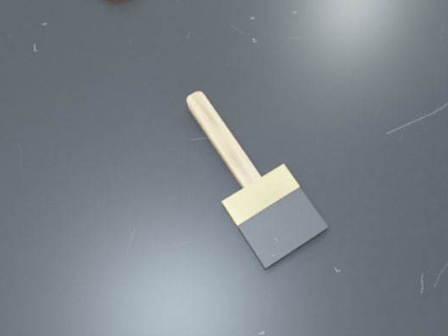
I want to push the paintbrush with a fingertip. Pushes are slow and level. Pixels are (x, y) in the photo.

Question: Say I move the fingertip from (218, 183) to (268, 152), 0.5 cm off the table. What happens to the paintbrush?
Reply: It slides, and turns clockwise by about 30° (seen from above).
